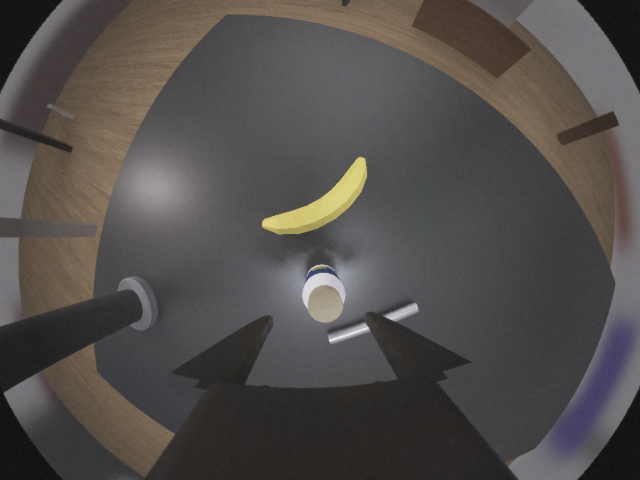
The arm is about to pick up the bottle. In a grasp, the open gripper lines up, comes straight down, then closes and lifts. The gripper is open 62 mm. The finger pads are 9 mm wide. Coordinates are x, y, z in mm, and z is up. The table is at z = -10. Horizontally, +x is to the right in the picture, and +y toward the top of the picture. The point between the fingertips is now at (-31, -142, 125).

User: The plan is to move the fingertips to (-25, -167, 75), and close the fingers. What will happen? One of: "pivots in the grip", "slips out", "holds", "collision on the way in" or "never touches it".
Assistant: never touches it

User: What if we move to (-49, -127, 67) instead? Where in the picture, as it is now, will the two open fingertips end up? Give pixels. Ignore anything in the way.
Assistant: (266, 283) and (332, 281)

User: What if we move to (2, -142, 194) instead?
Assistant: (328, 386) and (466, 361)

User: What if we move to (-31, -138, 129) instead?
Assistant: (271, 319) and (366, 315)

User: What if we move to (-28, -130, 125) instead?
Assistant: (277, 304) and (370, 300)
